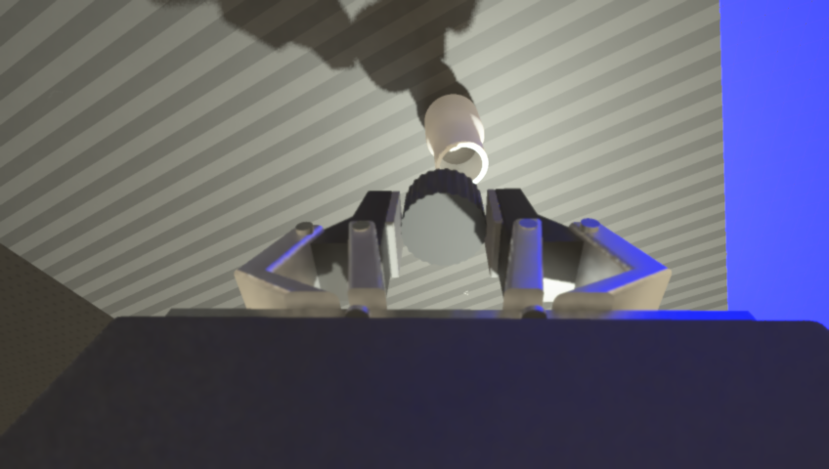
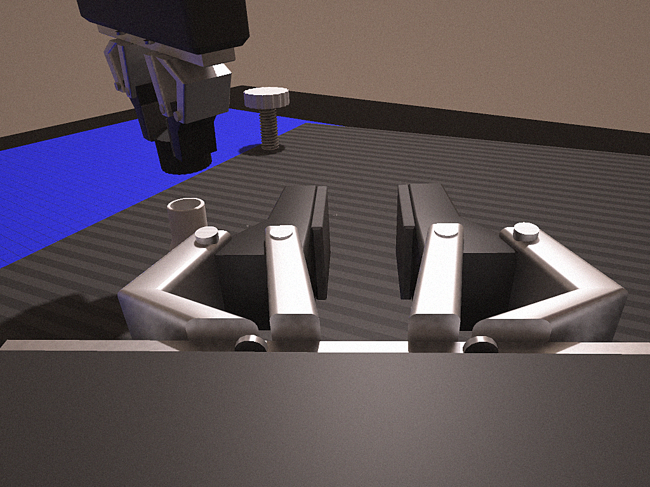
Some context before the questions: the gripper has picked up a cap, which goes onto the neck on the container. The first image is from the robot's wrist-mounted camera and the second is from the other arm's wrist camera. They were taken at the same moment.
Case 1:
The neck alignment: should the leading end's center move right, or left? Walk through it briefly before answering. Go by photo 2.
Leading end at [186, 164], neck at [185, 204]
Gap along the axis ≈ 26.7 mm
Pushed straight on, it lands at [193, 208]
Its miss has a component of 7.1 px right
Scale that way ≈ 1.77 px/mm
Offset = 7.1 / 1.77 = 4.0 mm
Final answer: left
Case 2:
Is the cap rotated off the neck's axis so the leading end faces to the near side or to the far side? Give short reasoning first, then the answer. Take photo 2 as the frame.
If it were straight, the cap would be seen about 73° from end-on
It's seen about 68° from end-on
Its tail end leans 73 - 68 = 5° to the near side, so its leading end points to the far side
Final answer: far side
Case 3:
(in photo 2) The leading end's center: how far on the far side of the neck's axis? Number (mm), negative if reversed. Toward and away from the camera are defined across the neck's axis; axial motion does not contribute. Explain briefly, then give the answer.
Photo 2: leading end at [186, 164], neck at [185, 204]
Photo 1: leading end at [443, 203], neck at [461, 166]
Let g be the gap along the axis, d the offset away from photo 2's camera, and s the offset to the right in photo 2
s ≈ 4.0 mm
In photo 2 it looks 21.8 mm out along the axis: 0.93 g + 0.36 d = 21.8
In photo 1 it looks -9.2 mm across the axis (right is positive): 0.81 d - 0.58 s = -9.2
Solving: g = 26.7 mm, d = -8.5 mm
Final answer: -8.5
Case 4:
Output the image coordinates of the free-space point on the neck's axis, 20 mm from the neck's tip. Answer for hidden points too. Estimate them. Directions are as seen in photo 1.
[467, 192]
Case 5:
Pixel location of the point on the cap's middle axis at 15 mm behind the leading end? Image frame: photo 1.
[443, 225]
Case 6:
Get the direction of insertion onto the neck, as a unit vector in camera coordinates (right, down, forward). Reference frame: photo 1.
[-0.01, -0.61, 0.79]
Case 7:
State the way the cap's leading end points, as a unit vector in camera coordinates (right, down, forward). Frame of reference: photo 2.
[0.05, 0.84, 0.54]
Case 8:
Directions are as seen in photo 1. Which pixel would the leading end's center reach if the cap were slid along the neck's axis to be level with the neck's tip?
[438, 168]
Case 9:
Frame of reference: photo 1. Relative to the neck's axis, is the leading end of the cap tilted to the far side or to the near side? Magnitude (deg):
far side, 6 deg
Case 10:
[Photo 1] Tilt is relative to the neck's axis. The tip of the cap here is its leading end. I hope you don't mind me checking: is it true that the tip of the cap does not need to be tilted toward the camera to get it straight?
No
